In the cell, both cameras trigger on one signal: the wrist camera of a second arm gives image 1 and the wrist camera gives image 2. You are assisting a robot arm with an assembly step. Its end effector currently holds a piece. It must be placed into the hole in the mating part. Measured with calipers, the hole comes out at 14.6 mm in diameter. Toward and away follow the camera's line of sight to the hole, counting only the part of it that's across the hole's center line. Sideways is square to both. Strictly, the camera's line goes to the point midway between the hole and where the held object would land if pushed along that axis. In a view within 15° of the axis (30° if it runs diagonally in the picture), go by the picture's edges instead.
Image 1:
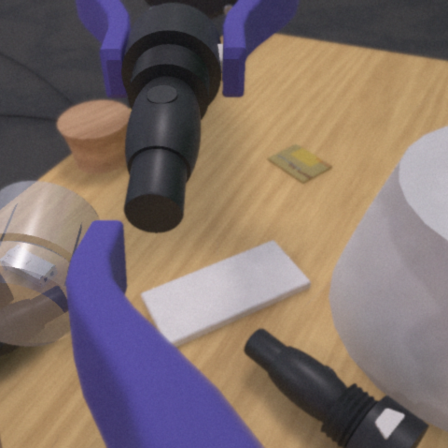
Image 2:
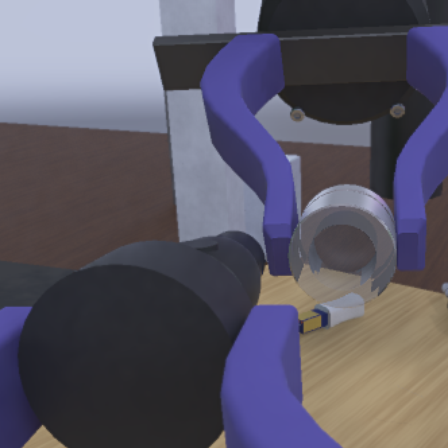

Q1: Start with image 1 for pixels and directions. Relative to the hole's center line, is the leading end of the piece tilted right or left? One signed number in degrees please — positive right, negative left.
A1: 1

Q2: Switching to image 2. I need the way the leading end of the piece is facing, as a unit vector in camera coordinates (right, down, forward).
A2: [0.05, -0.30, 0.95]

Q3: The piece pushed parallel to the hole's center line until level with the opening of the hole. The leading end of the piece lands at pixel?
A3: (237, 257)

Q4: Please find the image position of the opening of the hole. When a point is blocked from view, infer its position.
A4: (342, 257)

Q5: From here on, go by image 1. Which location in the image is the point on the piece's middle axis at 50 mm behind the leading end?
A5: (170, 80)

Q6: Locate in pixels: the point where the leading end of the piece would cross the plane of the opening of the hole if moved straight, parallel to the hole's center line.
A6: (152, 221)

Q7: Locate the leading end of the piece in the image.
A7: (153, 214)

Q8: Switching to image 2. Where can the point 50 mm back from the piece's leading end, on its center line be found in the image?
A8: (166, 332)

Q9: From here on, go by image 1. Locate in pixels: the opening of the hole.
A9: (47, 222)

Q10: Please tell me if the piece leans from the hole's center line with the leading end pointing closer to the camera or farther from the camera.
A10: farther

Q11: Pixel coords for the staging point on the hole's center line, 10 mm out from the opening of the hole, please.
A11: (58, 191)

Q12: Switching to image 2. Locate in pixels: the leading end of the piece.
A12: (235, 259)

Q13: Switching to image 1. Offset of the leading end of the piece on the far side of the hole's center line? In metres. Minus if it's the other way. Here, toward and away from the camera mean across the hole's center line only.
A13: -0.008

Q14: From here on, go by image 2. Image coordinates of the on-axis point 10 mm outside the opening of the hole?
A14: (339, 271)
